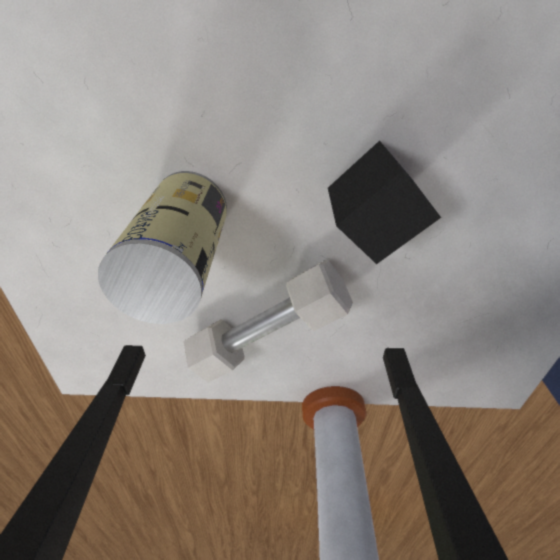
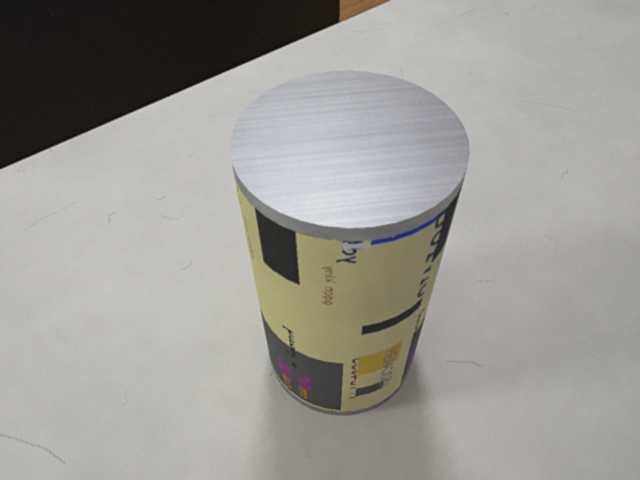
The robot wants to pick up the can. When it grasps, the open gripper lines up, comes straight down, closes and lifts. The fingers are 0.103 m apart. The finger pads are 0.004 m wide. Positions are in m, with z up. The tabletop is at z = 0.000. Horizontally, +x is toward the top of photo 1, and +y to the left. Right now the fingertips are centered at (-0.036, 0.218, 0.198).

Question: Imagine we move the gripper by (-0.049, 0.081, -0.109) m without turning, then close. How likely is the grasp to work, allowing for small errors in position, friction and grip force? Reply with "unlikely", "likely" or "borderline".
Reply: borderline

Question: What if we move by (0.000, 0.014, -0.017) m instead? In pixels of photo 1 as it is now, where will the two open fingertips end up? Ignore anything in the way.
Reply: (126, 322) and (344, 323)

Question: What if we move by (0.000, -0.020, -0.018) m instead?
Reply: (198, 322) and (417, 323)

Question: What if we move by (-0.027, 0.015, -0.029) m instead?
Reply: (146, 343) and (335, 345)

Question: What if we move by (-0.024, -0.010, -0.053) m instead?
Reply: (199, 310) and (373, 311)

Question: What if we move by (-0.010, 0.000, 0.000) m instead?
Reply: (149, 364) and (379, 367)

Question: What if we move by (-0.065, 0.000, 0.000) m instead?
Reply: (172, 431) and (362, 433)

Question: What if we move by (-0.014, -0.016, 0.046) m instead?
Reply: (156, 478) and (452, 483)
